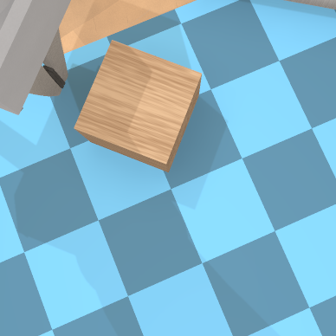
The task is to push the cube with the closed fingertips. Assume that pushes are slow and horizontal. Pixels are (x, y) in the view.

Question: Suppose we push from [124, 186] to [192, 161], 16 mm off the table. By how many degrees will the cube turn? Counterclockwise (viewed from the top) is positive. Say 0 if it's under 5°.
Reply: 31
